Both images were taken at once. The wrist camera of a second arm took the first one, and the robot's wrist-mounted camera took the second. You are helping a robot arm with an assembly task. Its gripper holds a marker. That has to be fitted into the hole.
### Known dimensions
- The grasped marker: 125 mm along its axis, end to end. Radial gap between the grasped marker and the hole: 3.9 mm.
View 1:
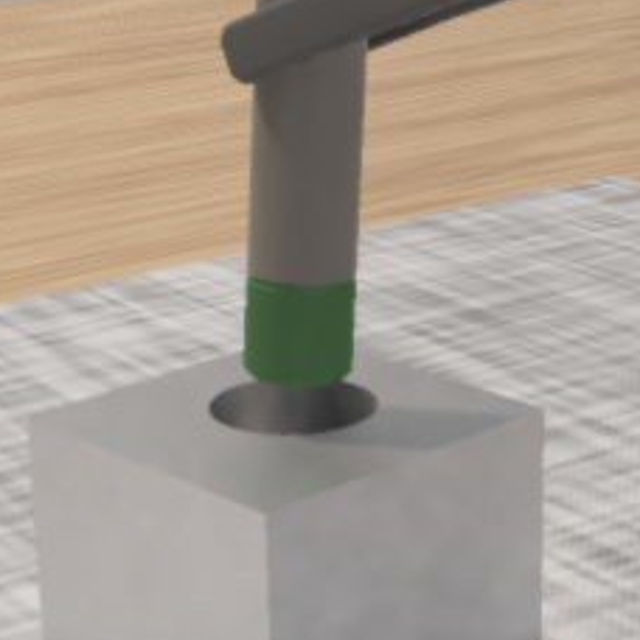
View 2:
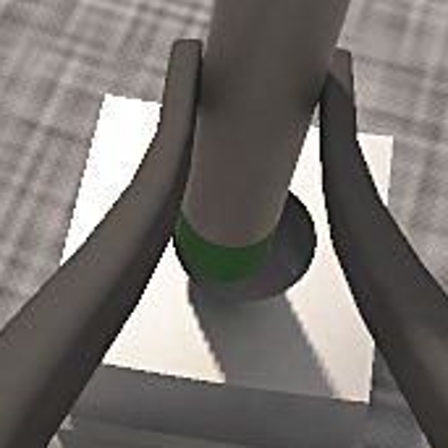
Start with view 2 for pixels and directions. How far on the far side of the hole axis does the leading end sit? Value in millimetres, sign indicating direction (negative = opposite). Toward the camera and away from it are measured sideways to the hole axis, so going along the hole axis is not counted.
-3.5
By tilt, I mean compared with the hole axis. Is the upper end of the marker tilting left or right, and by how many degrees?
Right, 6 degrees
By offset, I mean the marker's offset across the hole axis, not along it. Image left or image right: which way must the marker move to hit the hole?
Image right
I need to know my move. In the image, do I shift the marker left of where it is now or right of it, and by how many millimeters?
Right of it, 3.2 mm
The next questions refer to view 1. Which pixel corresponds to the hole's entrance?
[293, 404]
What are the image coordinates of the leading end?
[297, 374]
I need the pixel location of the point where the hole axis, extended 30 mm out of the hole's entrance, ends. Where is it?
[286, 166]
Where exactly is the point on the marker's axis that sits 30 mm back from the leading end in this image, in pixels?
[307, 125]
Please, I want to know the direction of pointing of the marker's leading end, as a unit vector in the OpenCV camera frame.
[-0.04, 0.97, 0.25]
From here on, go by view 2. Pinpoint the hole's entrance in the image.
[244, 236]
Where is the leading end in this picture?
[222, 241]
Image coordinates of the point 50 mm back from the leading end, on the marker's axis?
[271, 40]
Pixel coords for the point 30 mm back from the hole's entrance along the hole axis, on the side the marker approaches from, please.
[248, 134]
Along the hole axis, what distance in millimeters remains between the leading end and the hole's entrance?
5.5 mm
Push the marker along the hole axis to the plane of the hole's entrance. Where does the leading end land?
[222, 257]
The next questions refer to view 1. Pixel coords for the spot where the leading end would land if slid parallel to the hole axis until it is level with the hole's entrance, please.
[298, 418]
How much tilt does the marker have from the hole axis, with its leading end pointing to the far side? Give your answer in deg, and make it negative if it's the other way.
-4
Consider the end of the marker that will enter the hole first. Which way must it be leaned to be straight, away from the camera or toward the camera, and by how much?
Away from the camera, 4°
